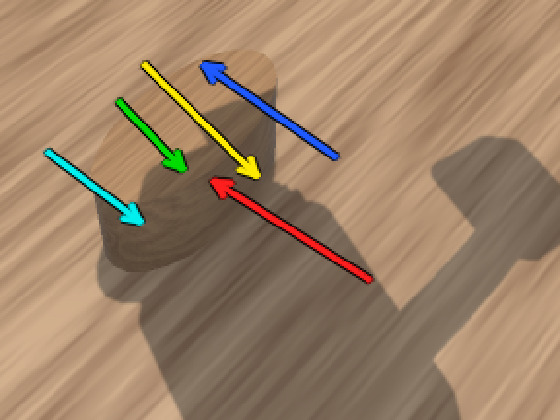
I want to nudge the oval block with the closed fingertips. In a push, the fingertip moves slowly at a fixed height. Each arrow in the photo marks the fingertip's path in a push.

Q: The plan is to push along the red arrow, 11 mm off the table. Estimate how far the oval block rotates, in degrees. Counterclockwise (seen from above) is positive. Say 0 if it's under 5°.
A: 0
